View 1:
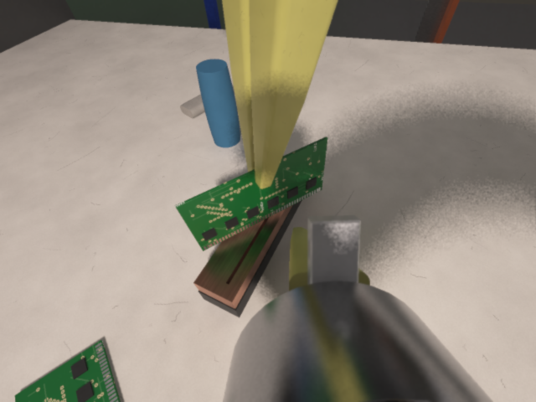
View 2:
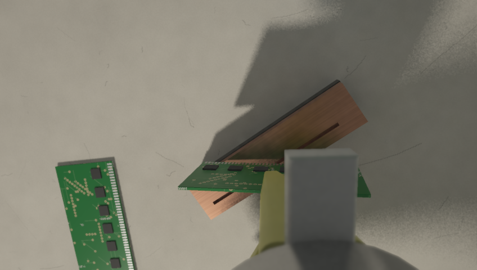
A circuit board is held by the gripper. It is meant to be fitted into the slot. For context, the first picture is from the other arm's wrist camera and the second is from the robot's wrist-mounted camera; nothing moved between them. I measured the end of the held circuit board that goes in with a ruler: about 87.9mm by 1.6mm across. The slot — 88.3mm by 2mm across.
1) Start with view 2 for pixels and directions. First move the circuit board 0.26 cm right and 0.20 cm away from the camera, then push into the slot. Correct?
No. That move goes the wrong way. Tilt the circuit board's tail end 2.3 degrees right, pivoting on its leading end. Roll it 34.1 degrees counterclockwise, as seen from its tail end. Move the circuit board 0.26 cm left and 0.20 cm away from the camera. Then slide it straight in.
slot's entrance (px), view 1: (263, 224)
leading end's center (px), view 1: (265, 217)
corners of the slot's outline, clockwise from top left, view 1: (288, 180), (290, 181), (230, 281), (227, 280)
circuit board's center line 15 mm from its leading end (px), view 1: (263, 203)
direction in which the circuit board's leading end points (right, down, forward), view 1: [0.07, 0.60, 0.80]
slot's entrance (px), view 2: (273, 165)
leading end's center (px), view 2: (277, 164)
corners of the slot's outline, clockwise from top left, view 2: (214, 200), (334, 124), (336, 127), (216, 203)
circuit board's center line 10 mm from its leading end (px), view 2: (276, 169)
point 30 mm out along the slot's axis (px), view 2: (269, 182)
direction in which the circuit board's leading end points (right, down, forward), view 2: [0.19, -0.20, 0.96]
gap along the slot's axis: 0.33 cm
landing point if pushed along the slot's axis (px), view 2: (277, 163)
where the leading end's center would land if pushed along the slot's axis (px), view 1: (266, 220)
